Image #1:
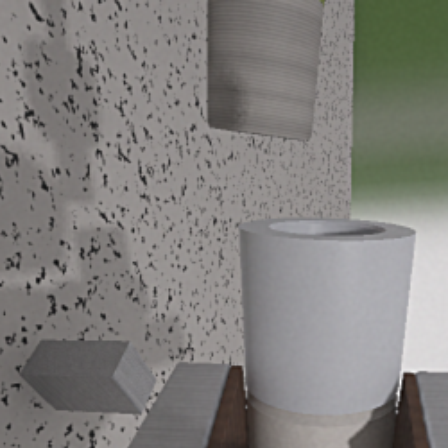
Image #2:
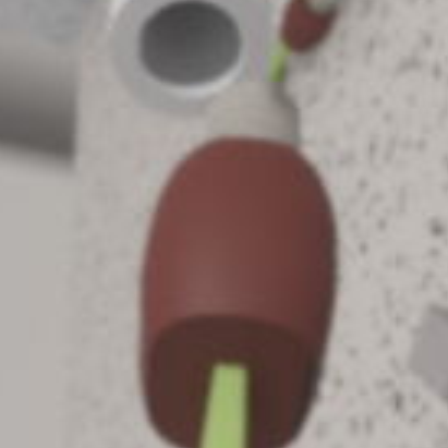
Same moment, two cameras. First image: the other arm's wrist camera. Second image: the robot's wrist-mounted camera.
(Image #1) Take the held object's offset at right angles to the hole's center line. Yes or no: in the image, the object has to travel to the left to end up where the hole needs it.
No
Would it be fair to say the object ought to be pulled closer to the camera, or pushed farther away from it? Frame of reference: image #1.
pulled
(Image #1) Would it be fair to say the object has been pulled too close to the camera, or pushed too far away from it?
pushed
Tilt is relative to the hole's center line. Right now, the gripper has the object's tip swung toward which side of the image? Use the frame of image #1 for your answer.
Left
